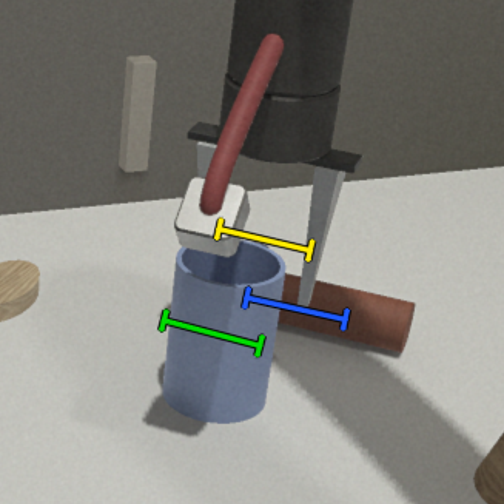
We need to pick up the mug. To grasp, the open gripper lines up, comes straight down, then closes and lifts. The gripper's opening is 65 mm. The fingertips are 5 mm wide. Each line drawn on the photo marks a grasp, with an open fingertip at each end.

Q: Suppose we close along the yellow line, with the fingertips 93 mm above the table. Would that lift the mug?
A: No
